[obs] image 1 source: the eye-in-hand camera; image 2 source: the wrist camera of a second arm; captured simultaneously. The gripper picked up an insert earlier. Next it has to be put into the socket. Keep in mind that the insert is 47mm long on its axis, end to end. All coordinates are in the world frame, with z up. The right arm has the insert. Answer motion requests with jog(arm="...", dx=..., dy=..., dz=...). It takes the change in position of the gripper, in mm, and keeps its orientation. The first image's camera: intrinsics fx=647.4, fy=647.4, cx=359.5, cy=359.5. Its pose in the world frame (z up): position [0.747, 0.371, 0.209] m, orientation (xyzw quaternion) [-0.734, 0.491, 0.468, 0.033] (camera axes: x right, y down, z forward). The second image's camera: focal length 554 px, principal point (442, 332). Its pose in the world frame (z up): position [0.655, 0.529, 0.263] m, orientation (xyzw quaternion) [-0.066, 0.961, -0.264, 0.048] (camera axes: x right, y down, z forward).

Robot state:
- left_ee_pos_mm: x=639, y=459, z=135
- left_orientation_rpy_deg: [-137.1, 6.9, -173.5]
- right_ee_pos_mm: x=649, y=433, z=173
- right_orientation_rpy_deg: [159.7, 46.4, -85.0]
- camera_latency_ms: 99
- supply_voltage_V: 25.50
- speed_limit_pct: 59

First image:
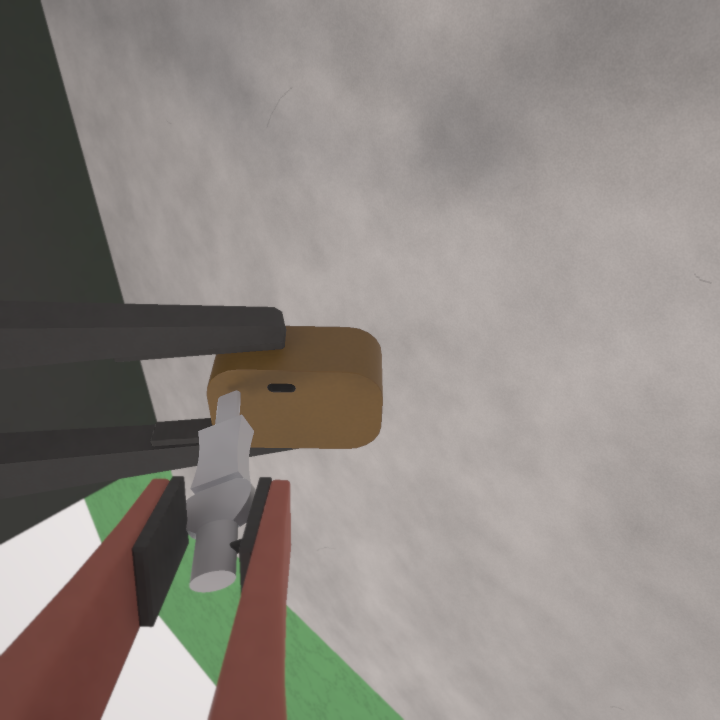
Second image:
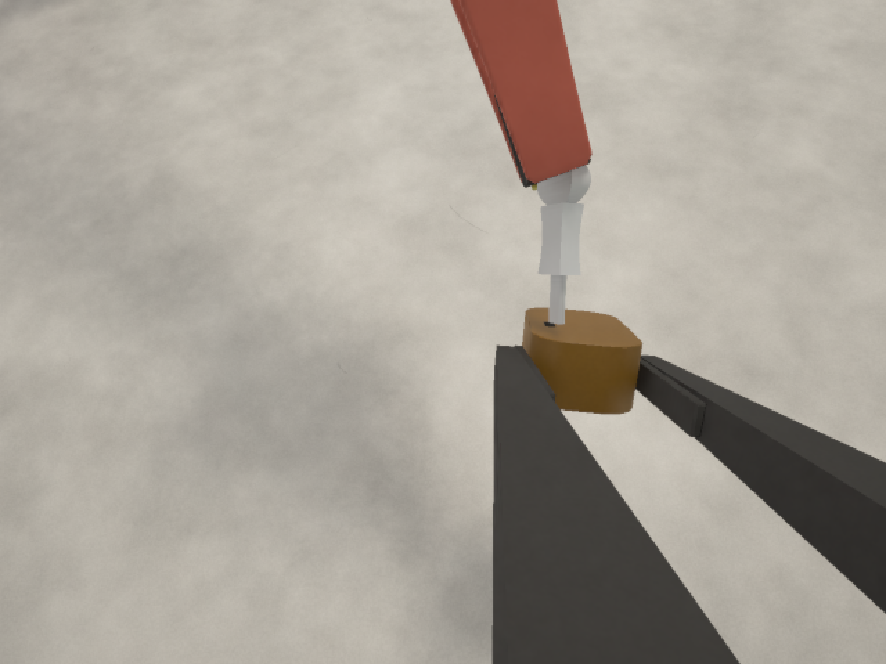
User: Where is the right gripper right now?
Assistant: x=649, y=433, z=173
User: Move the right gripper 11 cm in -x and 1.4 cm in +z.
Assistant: jog(arm="right", dx=-110, dy=0, dz=14)
